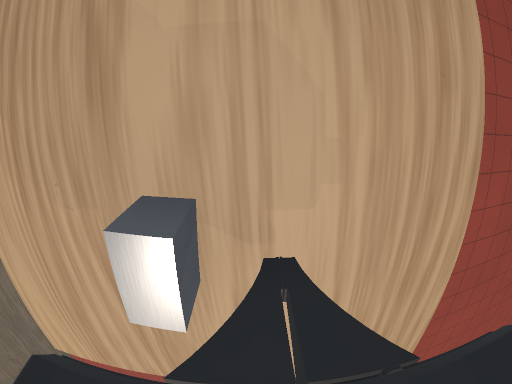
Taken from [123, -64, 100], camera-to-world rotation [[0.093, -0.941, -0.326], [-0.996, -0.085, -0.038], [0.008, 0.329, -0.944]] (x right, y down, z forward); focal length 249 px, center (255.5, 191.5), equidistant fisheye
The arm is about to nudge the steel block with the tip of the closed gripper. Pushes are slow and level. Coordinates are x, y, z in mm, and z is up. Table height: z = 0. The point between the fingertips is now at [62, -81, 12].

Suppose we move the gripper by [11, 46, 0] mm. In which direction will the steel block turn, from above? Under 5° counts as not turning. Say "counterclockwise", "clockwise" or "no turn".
counterclockwise

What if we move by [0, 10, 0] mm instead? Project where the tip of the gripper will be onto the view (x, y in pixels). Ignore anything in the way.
[254, 261]

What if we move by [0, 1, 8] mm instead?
[277, 274]

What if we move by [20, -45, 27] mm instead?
[415, 261]

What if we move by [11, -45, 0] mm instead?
[379, 244]
